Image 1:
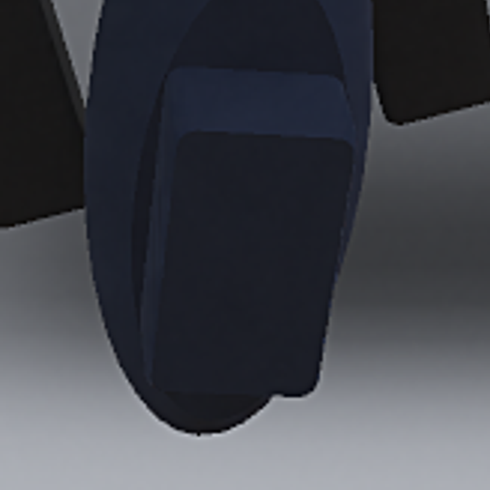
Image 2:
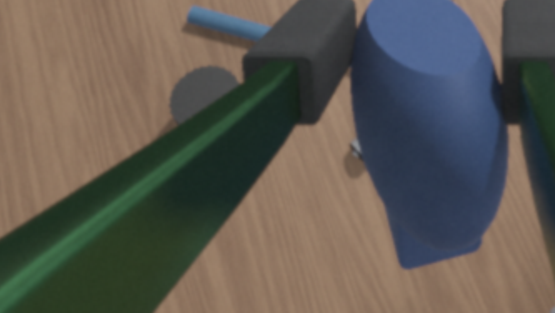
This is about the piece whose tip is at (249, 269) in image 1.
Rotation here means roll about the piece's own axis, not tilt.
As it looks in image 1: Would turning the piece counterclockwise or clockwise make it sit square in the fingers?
Counterclockwise
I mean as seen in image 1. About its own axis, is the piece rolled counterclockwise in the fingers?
No
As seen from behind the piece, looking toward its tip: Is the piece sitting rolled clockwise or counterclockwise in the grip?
Counterclockwise
